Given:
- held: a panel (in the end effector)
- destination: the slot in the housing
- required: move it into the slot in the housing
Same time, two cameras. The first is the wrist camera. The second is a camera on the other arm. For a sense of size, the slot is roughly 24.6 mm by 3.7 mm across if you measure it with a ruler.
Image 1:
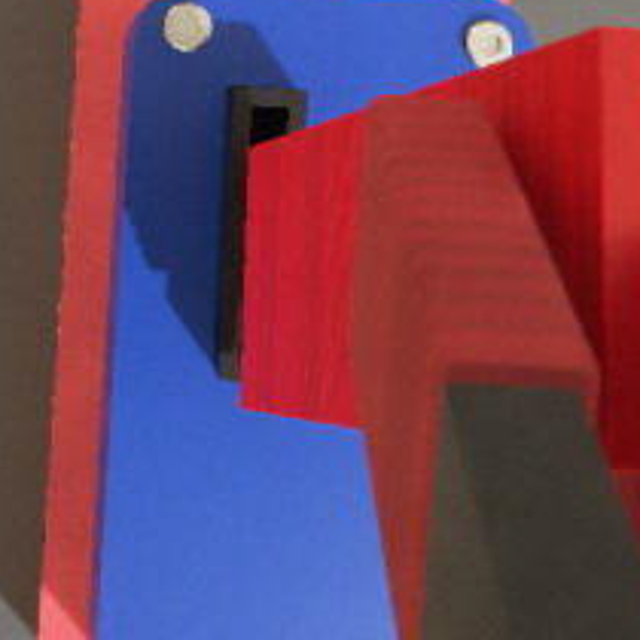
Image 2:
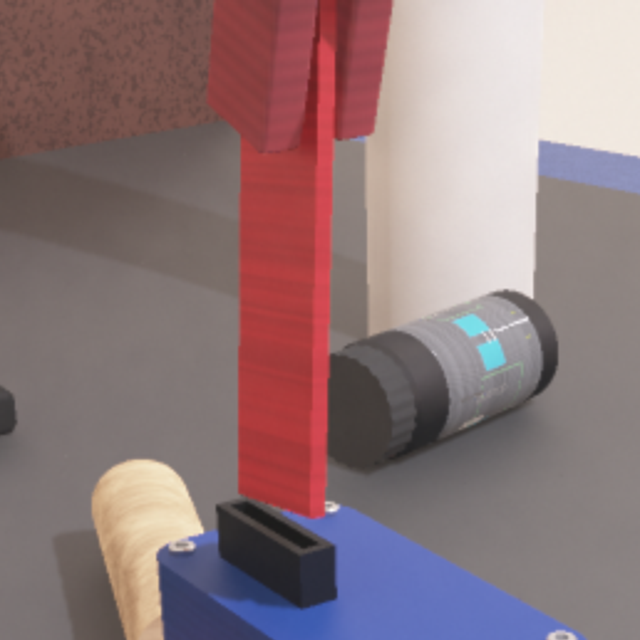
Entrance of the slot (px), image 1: (264, 233)
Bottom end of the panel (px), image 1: (259, 276)
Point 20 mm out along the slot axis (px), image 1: (286, 252)
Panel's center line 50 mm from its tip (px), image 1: (428, 261)
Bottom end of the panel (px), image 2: (280, 505)
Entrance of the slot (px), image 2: (274, 524)
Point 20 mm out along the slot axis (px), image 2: (269, 417)
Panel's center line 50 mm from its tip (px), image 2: (284, 209)
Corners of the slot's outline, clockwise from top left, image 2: (229, 505), (247, 500), (321, 544), (302, 549)
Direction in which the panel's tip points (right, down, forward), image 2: [-0.05, 0.96, 0.29]
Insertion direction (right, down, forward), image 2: [-0.01, 0.89, 0.46]
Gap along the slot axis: 5 mm
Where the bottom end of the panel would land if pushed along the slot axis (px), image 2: (281, 531)
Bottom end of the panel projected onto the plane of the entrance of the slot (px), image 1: (254, 271)

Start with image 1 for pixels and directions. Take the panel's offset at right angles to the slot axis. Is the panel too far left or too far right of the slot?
left

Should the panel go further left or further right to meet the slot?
right

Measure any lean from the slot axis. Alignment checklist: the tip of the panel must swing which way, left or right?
right

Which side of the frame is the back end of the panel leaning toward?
Right

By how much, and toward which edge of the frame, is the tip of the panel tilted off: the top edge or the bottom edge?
7° toward the bottom edge

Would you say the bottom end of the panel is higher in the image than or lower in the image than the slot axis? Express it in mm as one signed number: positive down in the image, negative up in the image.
4

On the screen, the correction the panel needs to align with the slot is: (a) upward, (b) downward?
(a) upward

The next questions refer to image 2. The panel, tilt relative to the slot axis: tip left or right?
Left

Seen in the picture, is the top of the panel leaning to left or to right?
right
